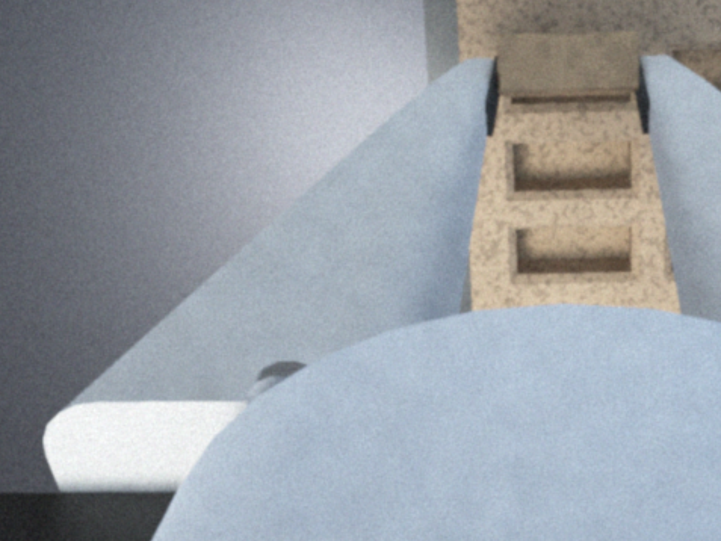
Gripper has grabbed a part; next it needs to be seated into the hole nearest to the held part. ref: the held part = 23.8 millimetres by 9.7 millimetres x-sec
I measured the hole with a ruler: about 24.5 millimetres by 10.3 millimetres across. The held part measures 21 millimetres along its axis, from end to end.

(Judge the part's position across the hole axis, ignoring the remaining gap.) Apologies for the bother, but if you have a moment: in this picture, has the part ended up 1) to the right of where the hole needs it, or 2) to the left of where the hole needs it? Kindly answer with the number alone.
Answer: 2
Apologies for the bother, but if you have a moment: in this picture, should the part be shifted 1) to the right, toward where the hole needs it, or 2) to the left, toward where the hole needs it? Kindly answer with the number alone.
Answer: 1
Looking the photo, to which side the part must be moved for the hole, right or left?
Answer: Right
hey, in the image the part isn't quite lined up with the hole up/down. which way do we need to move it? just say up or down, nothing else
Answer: down
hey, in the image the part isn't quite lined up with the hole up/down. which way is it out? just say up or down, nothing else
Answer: up
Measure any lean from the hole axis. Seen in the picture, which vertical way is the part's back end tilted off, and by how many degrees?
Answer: Up, 15°
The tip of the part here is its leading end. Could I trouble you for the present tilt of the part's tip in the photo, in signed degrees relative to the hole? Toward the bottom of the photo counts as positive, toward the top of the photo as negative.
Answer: +15°
